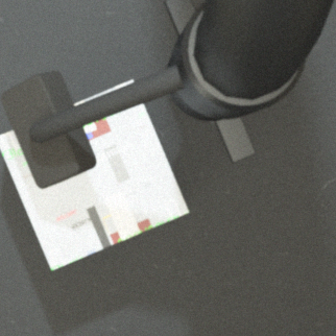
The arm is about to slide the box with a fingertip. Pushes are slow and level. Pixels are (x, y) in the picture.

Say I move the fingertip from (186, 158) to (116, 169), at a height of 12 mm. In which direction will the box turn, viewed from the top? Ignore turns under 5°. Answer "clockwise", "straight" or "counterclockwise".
straight
